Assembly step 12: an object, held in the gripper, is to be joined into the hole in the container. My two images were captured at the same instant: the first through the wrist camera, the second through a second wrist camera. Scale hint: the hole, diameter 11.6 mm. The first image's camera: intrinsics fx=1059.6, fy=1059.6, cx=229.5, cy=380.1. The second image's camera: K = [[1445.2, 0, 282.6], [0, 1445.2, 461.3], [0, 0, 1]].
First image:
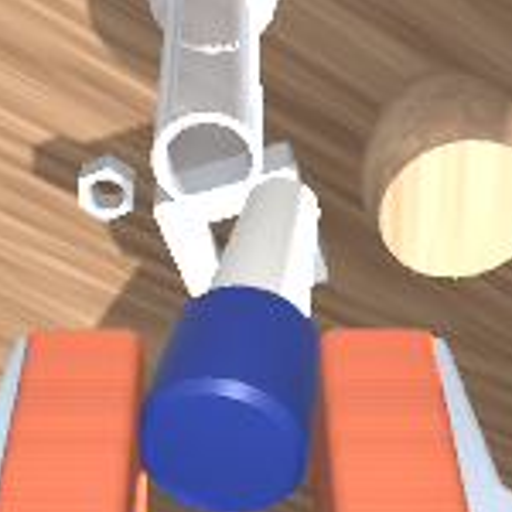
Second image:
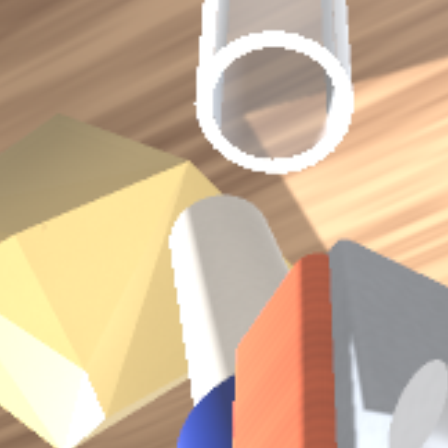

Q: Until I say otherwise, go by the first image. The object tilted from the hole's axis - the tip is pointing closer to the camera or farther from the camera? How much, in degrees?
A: Farther, 7°

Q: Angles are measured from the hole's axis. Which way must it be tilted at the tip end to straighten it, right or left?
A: left

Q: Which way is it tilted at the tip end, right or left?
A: right

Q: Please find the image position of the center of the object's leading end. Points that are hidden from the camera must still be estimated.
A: (281, 210)

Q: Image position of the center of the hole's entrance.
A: (207, 162)

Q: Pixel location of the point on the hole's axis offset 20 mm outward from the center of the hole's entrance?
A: (205, 255)

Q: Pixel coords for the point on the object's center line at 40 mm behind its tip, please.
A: (229, 409)

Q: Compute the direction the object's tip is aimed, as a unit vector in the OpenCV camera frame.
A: [0.16, -0.59, 0.79]

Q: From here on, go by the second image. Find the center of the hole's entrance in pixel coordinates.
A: (274, 104)

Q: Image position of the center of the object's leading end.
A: (220, 240)

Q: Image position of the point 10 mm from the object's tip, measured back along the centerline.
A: (237, 298)

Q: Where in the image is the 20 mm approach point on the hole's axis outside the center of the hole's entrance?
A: (273, 229)

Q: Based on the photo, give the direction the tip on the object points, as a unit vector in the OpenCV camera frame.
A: [-0.18, -0.62, 0.77]

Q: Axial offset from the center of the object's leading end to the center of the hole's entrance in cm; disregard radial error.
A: 1.02 cm

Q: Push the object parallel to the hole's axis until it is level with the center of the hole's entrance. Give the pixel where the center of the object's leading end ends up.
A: (223, 178)

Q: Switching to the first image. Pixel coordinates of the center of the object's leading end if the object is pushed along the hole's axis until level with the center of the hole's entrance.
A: (278, 165)

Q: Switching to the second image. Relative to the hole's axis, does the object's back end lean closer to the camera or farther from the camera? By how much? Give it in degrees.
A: Closer, 5°

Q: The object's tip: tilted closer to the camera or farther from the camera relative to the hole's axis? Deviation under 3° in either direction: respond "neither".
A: Farther
